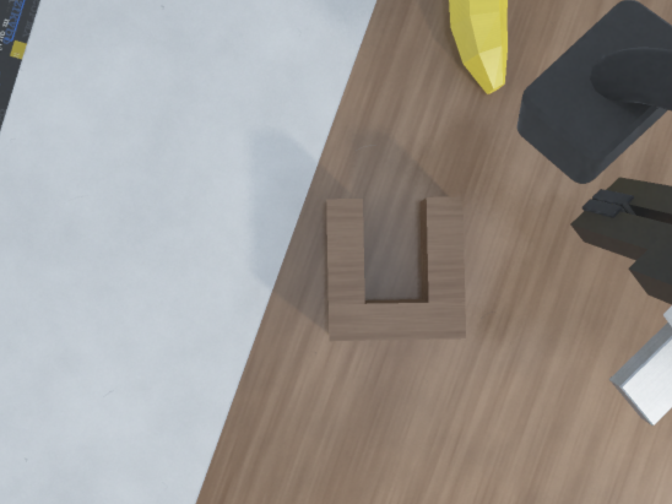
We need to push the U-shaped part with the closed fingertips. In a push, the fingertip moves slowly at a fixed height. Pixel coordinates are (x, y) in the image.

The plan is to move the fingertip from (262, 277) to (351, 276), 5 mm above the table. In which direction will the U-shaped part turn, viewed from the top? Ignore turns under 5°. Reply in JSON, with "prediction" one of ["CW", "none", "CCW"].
{"prediction": "none"}
